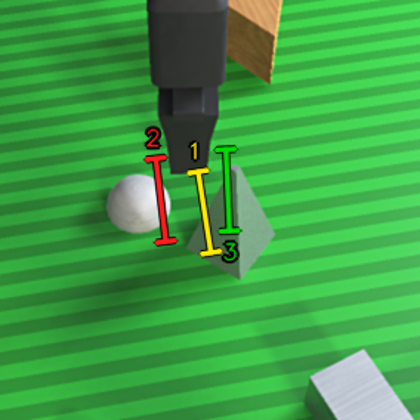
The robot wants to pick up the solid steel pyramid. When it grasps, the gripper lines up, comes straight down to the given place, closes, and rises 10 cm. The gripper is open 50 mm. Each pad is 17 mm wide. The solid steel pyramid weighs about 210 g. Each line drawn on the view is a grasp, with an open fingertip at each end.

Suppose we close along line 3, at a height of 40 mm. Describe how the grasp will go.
It's held firmly, and lifts cleanly.
